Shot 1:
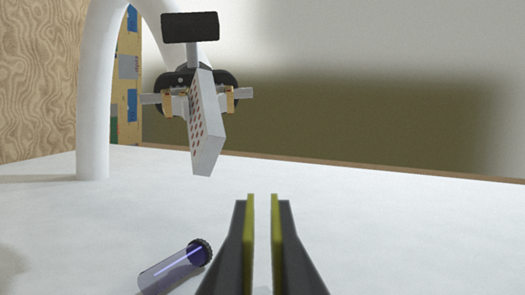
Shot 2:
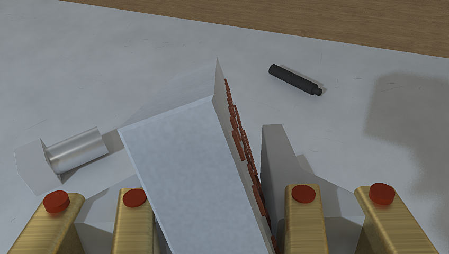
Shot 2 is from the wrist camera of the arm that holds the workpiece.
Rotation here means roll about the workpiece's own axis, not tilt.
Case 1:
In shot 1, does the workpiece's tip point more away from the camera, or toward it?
Toward
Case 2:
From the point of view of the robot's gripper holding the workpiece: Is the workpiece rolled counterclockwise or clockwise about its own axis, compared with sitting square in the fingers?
Counterclockwise
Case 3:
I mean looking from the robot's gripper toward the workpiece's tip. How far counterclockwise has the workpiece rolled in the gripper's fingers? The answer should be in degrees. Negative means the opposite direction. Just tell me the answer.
18.5
